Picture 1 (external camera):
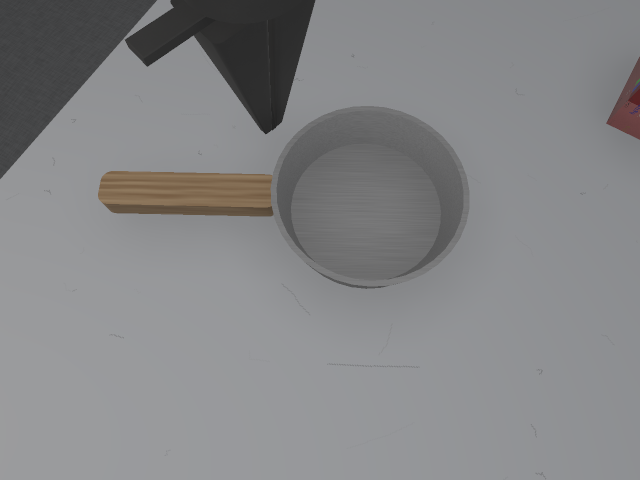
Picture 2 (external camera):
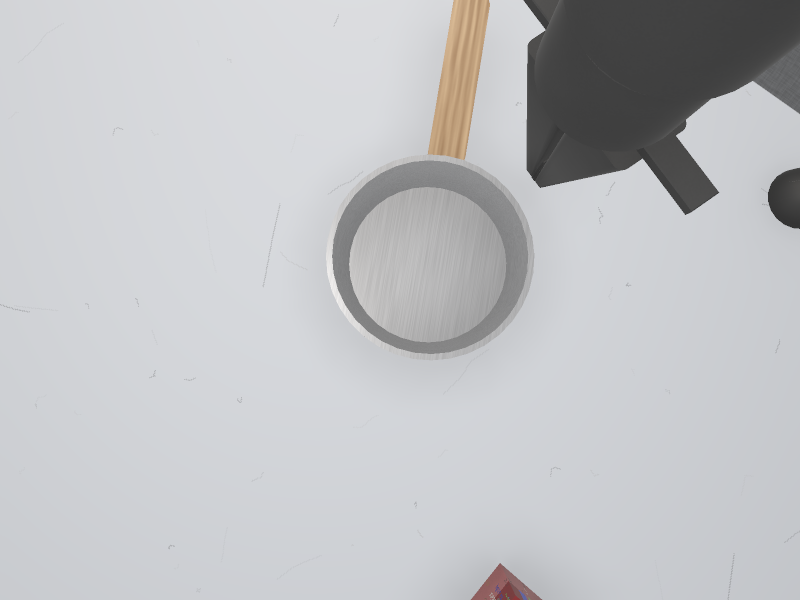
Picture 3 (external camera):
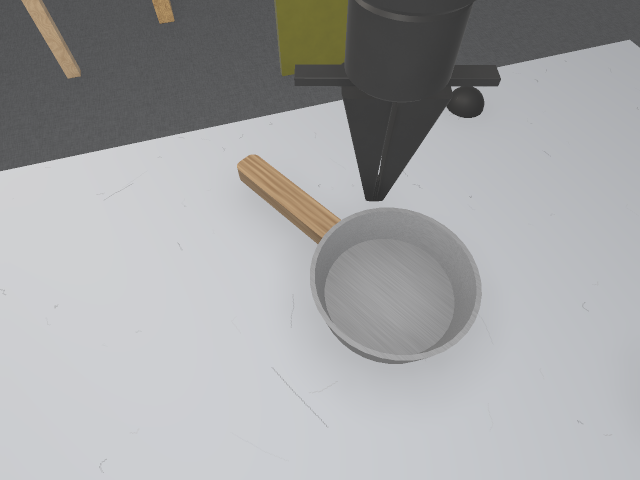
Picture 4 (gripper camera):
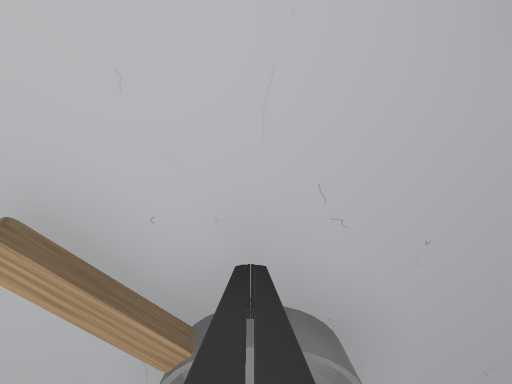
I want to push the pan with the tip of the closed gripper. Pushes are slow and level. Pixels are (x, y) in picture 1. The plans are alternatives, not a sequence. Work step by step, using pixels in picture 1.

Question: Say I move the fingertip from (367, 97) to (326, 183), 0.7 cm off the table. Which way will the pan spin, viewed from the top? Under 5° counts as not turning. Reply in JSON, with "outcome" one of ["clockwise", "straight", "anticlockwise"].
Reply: Center of mass: (350, 204)
Looking along the push, its line passes 2.0 cm right of the center of mass.
Pushing on the right turns it counterclockwise.
Answer: {"outcome": "anticlockwise"}

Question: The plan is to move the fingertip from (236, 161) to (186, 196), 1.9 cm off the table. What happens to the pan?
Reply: Center of mass: (350, 204)
Looking along the push, its line passes 6.5 cm right of the center of mass.
Pushing on the right turns it counterclockwise.
Answer: It slides, and turns counterclockwise by about 10° (seen from above).

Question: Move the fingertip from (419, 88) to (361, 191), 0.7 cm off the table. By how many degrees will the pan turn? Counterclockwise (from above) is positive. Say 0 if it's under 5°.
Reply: Center of mass: (350, 204)
Looking along the push, its line passes 0.1 cm left of the center of mass.
That leaves almost no lever to turn it.
Answer: 0
